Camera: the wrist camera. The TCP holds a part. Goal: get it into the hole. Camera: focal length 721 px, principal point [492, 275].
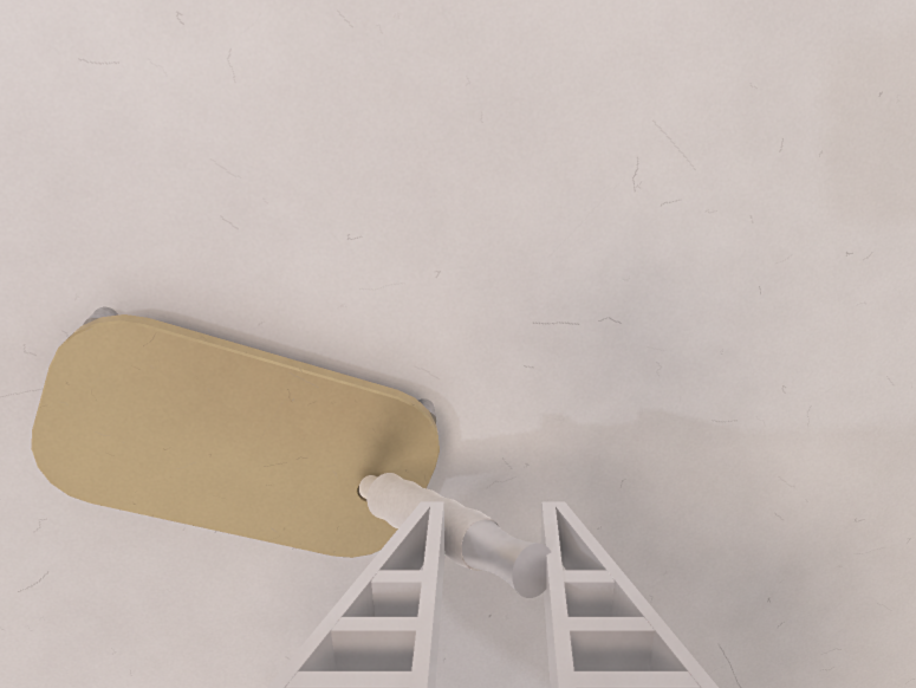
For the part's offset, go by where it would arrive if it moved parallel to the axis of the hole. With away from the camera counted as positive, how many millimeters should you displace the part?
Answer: 2.2 mm
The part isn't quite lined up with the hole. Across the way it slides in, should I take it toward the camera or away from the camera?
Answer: away
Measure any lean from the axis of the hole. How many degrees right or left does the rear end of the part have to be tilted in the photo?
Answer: 24° left.
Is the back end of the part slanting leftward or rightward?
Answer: It slants rightward.
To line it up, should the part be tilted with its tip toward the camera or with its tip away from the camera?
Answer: Tilt it 21° with its tip toward the camera.
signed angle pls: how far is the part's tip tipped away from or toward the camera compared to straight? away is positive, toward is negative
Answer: +21°
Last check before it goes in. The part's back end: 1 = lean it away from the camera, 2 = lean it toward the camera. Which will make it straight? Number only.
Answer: 1
